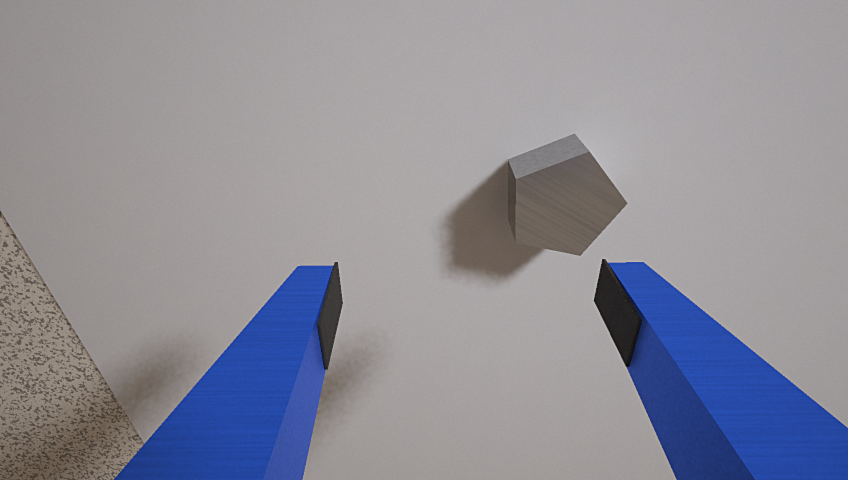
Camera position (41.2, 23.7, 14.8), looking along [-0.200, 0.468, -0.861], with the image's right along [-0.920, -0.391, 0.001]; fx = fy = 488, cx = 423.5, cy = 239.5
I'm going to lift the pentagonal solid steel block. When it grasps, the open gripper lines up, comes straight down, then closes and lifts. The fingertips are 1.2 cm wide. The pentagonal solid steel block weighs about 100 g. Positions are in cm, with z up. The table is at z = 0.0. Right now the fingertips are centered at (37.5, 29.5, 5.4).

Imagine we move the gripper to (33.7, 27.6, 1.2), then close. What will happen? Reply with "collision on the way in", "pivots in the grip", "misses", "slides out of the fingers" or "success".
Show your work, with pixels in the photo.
Open fingertips: (498, 198) and (695, 195)
Their height above the table: 1.2 cm
Way in: clear.
The fingers overlap it by 0.4 cm from their tips.
Width at the pads: 3.3 cm
Once gripped, the pads press on it head-on.
Weight: about 100 g
Center of mass: (559, 196), 0.2 cm horizontally from the middle of where it's gripped
The pads can hold that.
Answer: success

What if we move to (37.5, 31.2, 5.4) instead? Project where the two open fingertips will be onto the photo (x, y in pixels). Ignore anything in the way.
(319, 333) and (559, 331)

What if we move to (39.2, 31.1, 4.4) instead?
(265, 286) and (497, 284)

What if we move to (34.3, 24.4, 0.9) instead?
(530, 89) and (749, 86)

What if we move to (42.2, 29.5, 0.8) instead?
(213, 144) and (417, 141)
